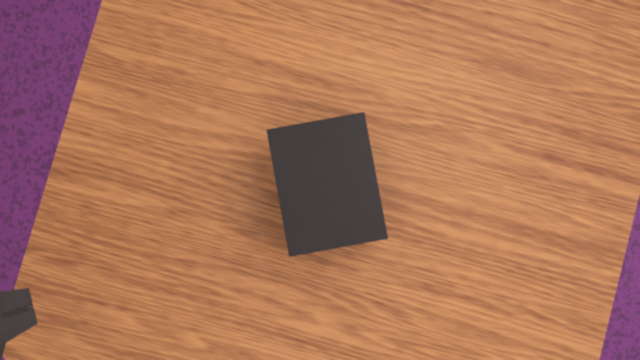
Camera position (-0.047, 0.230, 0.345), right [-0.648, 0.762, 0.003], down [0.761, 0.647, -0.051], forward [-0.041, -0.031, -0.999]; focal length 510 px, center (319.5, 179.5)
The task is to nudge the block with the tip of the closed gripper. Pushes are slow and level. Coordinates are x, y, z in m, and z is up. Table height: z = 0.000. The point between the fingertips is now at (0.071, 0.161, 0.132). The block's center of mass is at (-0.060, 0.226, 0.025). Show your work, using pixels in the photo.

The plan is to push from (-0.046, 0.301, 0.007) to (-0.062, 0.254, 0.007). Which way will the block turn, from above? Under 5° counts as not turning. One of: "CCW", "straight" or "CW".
Center of mass: (326, 185)
Path: (399, 276) to (361, 211)
Looking along the push, its line passes 0.012 m right of the center of mass.
Pushing on the right turns it counterclockwise.
Answer: CCW
